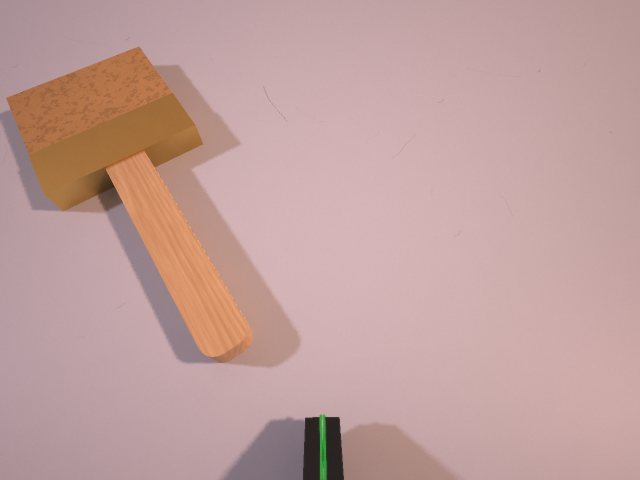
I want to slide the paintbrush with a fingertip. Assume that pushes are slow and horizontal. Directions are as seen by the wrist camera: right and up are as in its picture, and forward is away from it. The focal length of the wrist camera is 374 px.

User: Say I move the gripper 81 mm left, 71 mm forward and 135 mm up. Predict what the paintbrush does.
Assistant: It slides, and turns counterclockwise by about 20° (seen from above).

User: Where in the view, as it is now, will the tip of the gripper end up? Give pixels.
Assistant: (164, 97)

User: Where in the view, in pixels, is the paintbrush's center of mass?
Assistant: (124, 156)

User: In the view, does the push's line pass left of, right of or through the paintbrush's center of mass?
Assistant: Right of it

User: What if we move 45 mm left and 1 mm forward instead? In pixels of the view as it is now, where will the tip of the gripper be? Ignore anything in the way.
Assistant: (183, 430)

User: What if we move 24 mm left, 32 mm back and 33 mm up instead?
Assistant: (223, 363)
